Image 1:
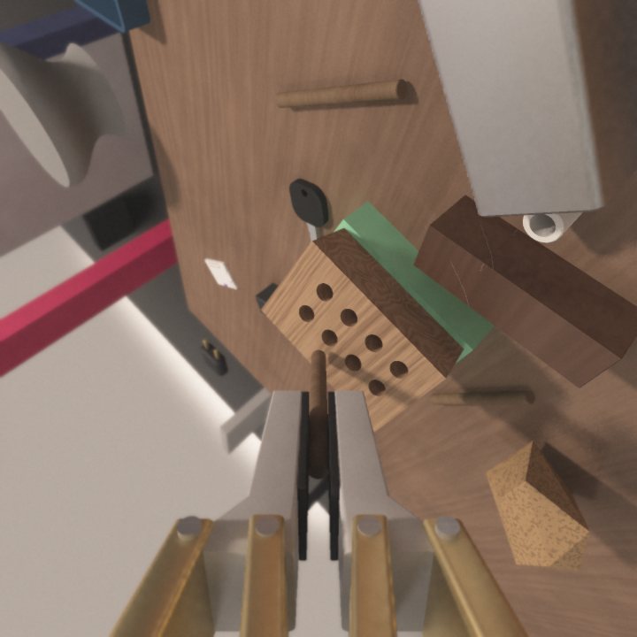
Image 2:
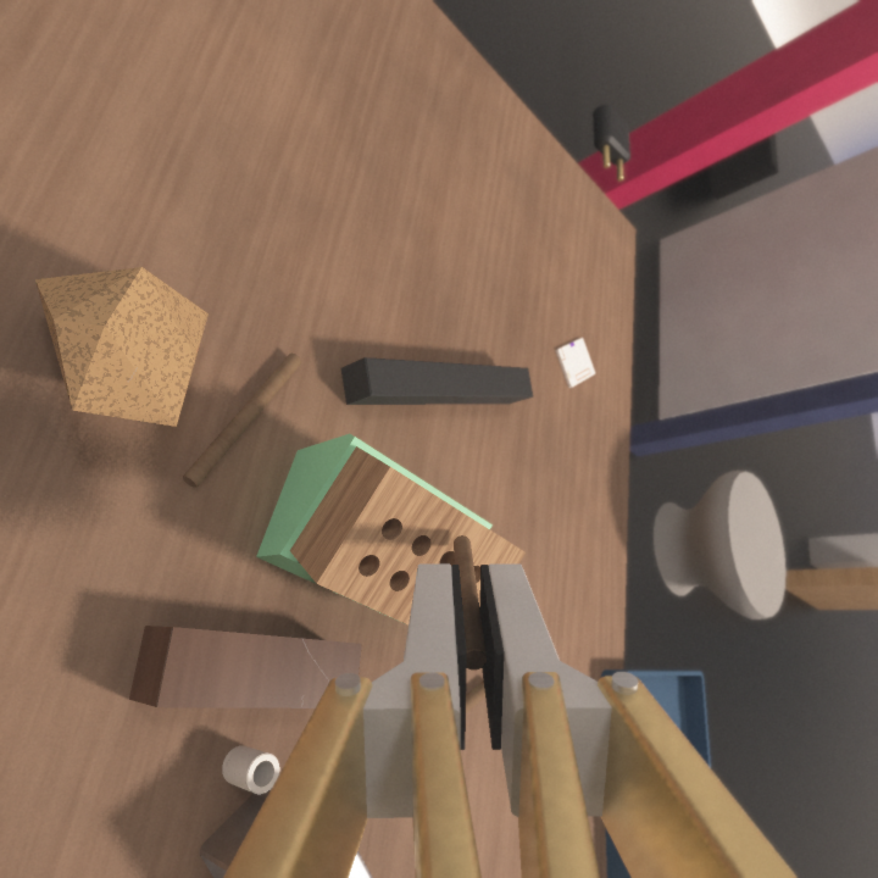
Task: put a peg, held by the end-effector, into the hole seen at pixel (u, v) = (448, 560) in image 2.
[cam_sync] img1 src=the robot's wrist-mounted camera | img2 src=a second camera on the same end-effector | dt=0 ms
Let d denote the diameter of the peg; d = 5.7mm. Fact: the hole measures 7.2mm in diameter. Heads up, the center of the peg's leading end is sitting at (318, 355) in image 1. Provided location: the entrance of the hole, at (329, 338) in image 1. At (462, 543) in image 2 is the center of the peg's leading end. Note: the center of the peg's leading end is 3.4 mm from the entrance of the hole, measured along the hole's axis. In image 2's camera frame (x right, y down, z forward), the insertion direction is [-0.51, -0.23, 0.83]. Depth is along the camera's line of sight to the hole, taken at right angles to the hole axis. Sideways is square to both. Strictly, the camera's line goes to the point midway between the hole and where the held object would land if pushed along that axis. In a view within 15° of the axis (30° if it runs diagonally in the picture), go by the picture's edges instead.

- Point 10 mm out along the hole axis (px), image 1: (316, 348)
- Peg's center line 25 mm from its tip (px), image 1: (318, 391)
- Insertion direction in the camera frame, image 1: [0.50, -0.35, 0.79]
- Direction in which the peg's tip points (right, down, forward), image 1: [0.00, -0.41, 0.91]
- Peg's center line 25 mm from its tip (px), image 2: (465, 579)
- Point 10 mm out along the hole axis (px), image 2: (465, 573)
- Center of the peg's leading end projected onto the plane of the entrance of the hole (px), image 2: (456, 539)
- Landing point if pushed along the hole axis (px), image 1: (322, 352)
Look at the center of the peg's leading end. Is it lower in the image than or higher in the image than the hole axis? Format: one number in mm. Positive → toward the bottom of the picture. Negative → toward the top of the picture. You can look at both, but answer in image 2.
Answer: -7
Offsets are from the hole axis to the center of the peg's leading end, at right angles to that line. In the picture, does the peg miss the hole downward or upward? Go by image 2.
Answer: It misses upward in the picture.
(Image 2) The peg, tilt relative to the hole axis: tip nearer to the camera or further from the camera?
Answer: Further
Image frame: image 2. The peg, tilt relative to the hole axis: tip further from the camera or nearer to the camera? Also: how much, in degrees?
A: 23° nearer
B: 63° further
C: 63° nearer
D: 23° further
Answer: D
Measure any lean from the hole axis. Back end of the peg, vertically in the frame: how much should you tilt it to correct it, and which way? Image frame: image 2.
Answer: 19°, up
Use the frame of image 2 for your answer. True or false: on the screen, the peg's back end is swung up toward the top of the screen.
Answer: False
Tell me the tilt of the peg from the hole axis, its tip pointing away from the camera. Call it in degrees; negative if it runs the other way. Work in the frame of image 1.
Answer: 22
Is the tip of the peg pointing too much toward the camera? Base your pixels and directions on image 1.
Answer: No
